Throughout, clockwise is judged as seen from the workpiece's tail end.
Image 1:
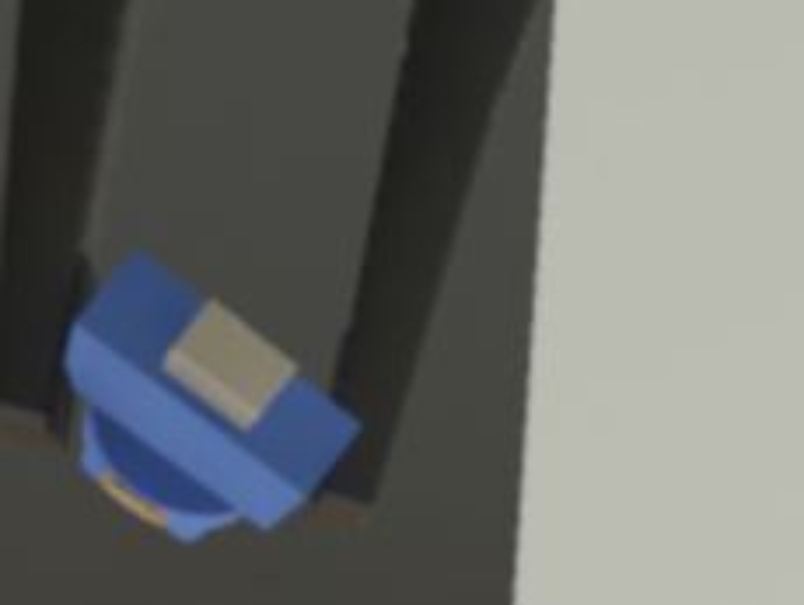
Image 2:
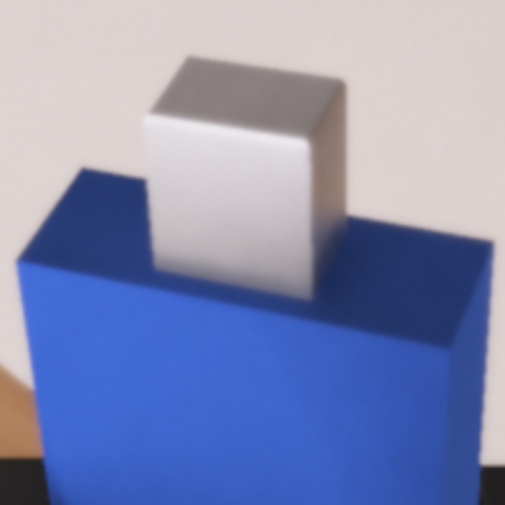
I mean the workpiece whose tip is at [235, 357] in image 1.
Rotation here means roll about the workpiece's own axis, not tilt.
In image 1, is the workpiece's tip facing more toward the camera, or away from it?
Toward

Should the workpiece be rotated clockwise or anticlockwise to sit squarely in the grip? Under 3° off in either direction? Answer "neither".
Clockwise
